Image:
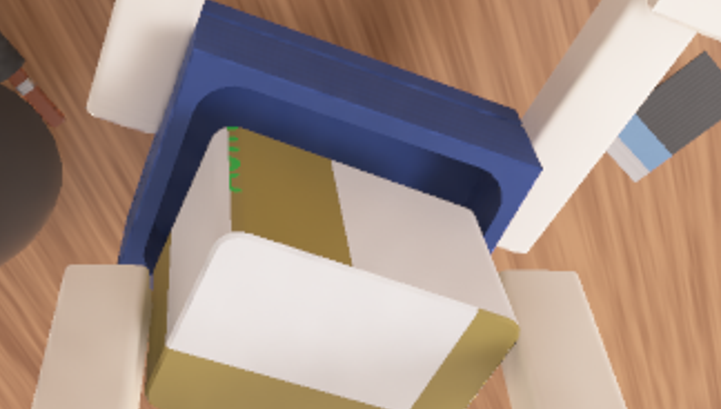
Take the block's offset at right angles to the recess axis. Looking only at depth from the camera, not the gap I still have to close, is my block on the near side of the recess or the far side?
It's on the far side.

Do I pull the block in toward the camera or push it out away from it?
Pull it in toward the camera, 1.5 mm.

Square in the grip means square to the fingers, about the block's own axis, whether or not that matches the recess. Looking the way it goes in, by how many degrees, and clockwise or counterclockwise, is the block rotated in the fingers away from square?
It's rotated 22° clockwise away from square.

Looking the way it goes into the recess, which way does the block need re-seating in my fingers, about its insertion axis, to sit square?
Counterclockwise

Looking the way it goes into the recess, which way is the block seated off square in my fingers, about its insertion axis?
Clockwise

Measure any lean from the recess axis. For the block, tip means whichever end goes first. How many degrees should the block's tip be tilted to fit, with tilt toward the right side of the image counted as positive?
3°

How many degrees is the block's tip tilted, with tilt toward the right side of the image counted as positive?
-3°

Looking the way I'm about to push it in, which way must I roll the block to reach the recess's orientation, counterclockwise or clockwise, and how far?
Counterclockwise, 3°.

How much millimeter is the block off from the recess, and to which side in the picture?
1.4 mm to the left

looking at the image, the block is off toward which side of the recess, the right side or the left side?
the left side

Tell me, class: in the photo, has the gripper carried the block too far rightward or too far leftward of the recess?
It has carried it too far leftward.
